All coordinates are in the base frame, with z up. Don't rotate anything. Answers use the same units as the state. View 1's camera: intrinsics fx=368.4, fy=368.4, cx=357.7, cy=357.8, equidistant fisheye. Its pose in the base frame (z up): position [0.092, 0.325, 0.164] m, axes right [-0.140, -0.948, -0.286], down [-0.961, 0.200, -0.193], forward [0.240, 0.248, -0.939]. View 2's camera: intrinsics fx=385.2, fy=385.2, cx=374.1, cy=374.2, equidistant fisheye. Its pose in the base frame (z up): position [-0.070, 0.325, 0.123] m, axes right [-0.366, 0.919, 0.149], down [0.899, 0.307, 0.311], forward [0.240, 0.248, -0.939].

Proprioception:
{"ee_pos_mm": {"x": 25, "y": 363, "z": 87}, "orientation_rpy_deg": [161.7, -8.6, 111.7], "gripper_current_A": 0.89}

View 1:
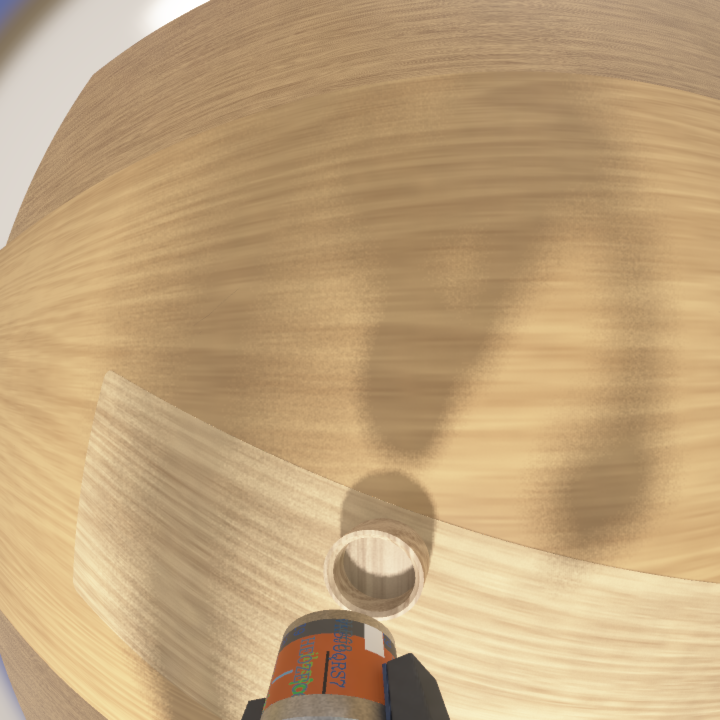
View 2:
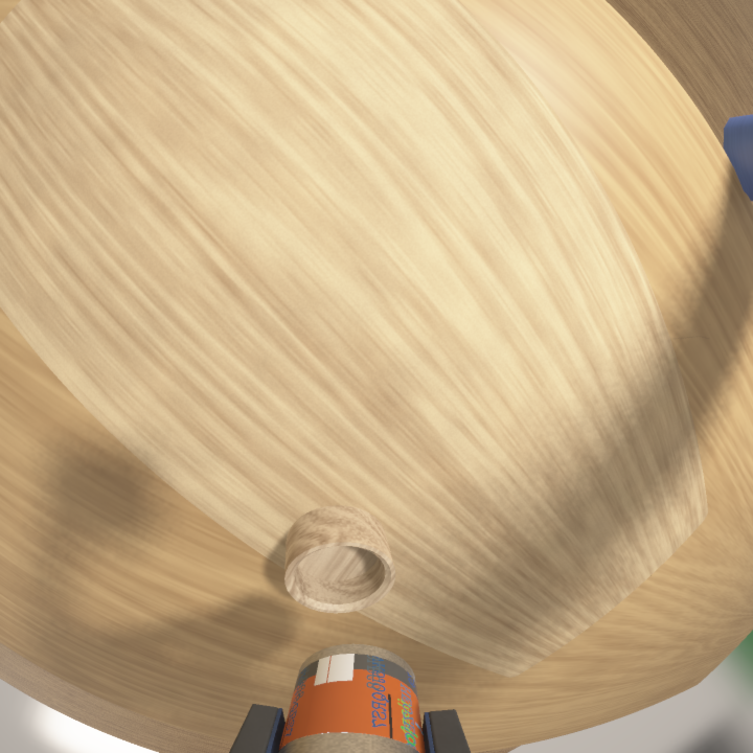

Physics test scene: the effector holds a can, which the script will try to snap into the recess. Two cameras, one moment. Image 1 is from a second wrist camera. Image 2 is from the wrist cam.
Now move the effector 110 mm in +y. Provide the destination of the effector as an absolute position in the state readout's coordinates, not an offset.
{"x": 25, "y": 473, "z": 87}

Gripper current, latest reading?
0.89 A

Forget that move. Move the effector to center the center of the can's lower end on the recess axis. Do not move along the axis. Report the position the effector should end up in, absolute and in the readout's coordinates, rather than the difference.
{"x": 30, "y": 364, "z": 87}
